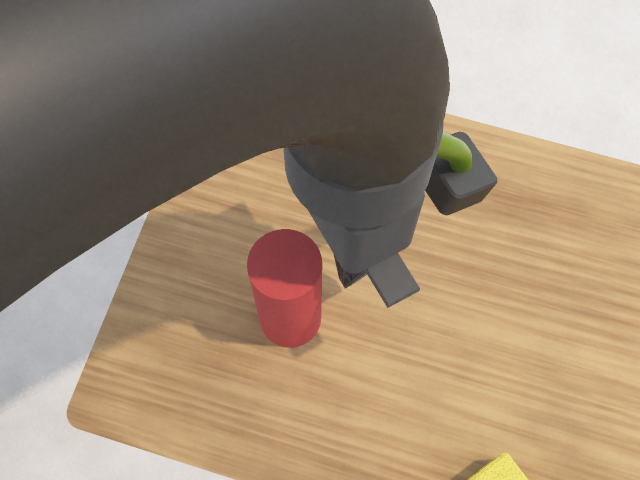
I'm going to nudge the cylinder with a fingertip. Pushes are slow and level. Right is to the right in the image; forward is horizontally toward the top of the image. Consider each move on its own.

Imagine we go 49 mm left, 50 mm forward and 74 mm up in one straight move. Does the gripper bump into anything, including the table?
No

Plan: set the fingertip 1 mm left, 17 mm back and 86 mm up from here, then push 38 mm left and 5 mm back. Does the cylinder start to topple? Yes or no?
Yes

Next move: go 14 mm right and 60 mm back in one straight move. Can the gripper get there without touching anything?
Yes

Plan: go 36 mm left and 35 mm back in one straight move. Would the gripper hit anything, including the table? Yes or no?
Yes
